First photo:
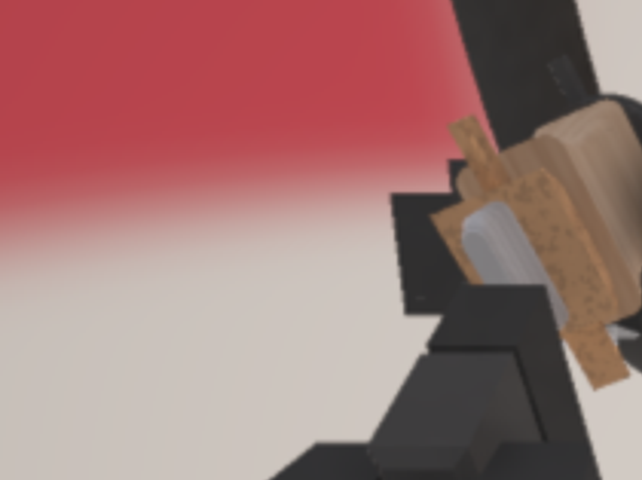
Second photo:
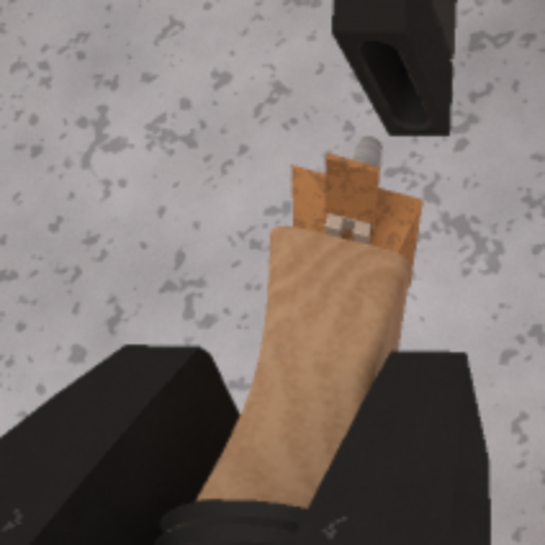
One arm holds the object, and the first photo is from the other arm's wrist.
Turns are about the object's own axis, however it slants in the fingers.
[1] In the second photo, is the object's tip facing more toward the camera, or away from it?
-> Away
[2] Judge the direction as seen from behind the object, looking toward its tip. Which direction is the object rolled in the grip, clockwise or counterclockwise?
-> Clockwise
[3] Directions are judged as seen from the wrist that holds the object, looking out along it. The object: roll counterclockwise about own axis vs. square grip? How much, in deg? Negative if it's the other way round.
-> -20.3
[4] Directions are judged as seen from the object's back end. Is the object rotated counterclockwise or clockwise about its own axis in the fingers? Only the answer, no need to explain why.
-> Clockwise
